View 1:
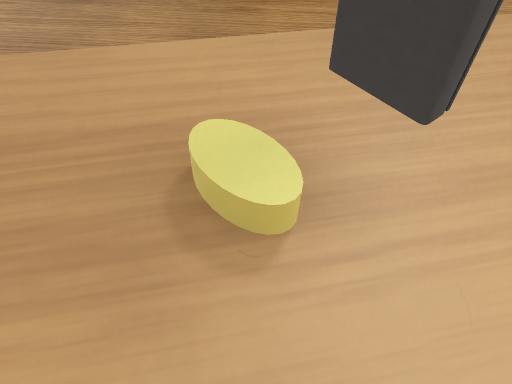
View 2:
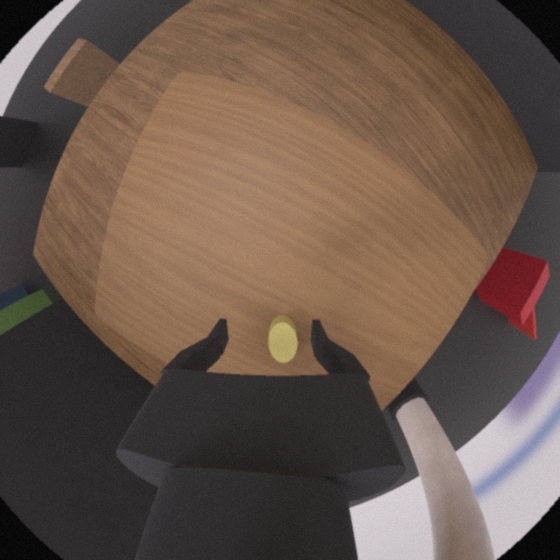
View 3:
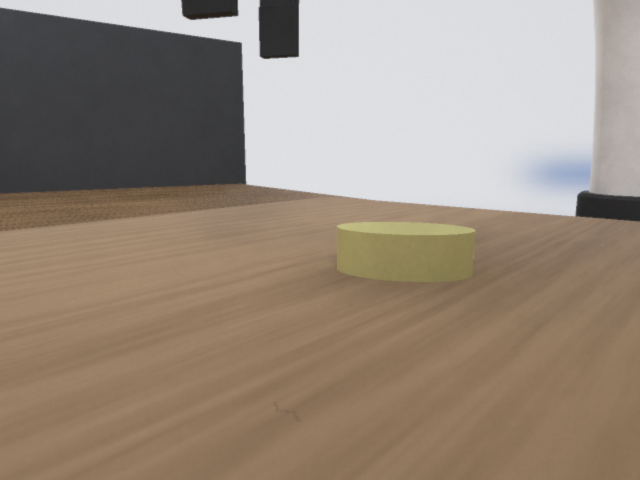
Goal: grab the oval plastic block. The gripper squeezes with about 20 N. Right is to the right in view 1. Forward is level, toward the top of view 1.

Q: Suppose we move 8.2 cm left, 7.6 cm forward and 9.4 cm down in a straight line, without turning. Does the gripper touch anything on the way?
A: No.
